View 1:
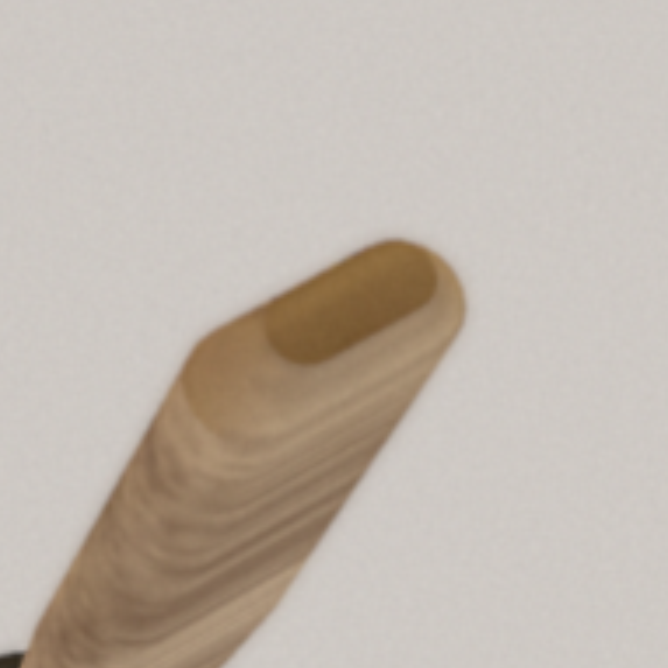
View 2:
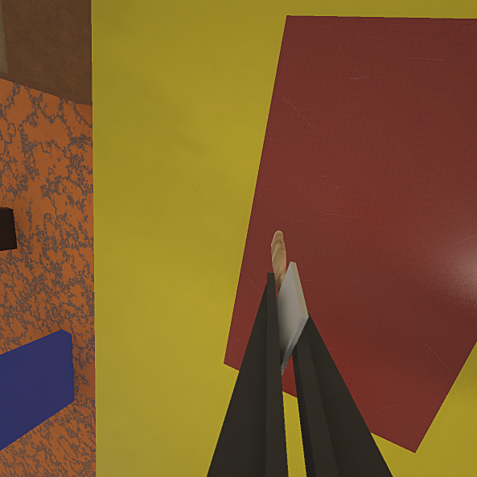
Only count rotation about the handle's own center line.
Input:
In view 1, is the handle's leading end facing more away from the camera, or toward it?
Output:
toward

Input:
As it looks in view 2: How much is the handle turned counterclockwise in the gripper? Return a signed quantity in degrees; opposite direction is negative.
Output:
-16.6

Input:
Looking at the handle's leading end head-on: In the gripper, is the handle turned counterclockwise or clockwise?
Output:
counterclockwise

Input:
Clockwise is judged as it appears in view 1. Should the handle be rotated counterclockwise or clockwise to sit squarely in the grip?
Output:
clockwise
